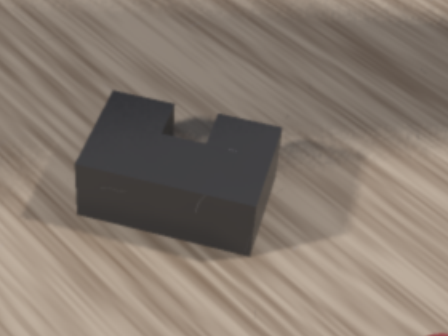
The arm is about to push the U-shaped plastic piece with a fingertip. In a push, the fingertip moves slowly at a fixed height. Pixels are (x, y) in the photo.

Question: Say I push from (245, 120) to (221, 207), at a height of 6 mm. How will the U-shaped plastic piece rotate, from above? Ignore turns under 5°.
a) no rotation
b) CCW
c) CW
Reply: c
